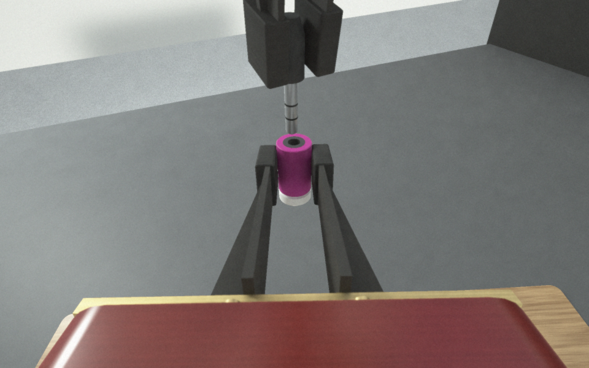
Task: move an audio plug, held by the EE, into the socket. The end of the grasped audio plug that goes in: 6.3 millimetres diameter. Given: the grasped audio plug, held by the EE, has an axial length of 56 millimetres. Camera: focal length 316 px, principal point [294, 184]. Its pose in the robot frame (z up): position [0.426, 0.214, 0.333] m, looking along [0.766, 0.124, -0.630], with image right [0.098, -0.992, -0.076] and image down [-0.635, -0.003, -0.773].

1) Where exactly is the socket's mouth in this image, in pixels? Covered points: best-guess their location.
[293, 142]
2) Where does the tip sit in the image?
[292, 131]
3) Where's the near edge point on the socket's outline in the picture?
[294, 145]
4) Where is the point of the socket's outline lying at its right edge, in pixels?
[300, 141]
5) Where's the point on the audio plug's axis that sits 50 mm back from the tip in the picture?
[289, 30]
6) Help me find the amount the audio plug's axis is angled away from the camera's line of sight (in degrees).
54°
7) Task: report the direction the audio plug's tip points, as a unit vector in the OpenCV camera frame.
[0.02, 0.70, 0.71]
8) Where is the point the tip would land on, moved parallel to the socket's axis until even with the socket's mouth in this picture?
[292, 145]
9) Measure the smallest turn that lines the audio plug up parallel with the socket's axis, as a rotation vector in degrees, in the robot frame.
[-1, 7, 0]
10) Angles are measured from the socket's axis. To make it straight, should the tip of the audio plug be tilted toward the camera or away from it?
The tip should be tilted 7° toward the camera.
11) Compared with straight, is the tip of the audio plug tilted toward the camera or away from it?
The tip is tilted 7° away from the camera.
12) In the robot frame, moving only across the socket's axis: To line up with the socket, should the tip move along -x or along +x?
+x
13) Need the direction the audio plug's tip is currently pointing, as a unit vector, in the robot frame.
[0.11, 0.07, -0.99]
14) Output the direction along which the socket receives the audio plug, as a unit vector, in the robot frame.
[-0.01, 0.06, -1.00]
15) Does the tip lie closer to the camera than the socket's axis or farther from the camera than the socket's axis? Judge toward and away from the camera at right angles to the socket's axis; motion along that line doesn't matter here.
Closer
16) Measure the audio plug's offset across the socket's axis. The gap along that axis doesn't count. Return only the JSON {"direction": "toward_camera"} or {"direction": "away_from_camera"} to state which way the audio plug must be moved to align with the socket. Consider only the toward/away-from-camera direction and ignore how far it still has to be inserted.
{"direction": "away_from_camera"}
